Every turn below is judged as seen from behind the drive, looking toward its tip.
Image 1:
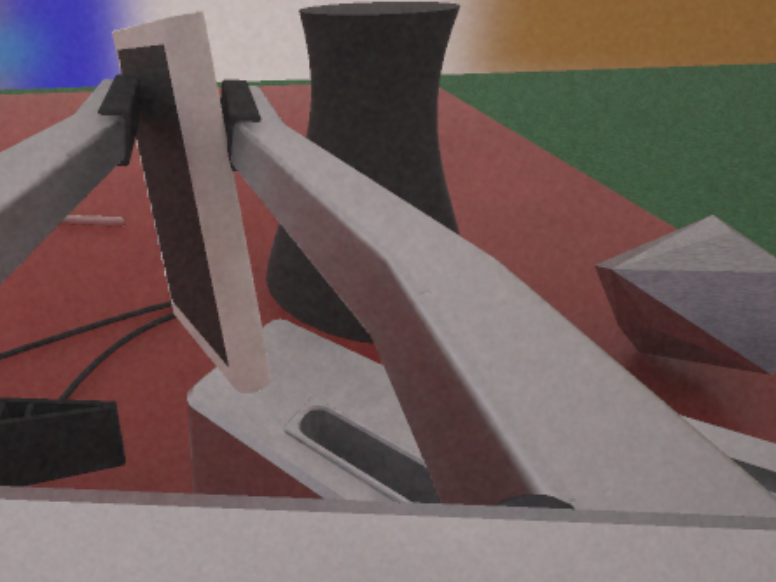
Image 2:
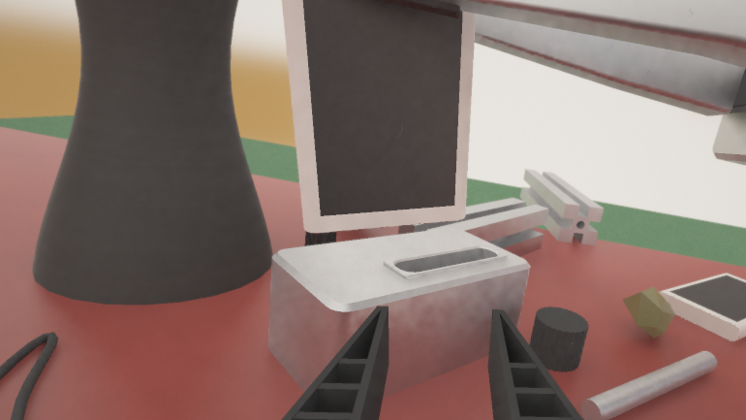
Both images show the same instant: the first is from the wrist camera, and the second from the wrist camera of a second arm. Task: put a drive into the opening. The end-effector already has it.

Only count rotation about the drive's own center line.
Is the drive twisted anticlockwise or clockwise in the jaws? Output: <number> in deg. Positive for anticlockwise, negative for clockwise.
22
